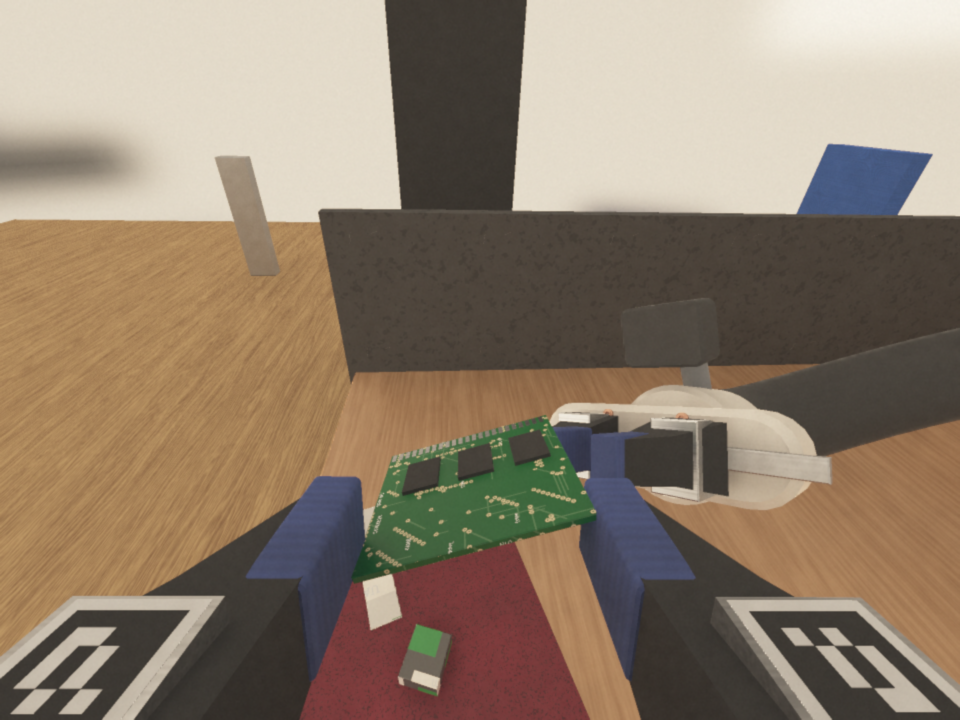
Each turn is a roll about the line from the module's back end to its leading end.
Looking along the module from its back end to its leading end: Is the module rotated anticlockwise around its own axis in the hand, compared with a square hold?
Yes
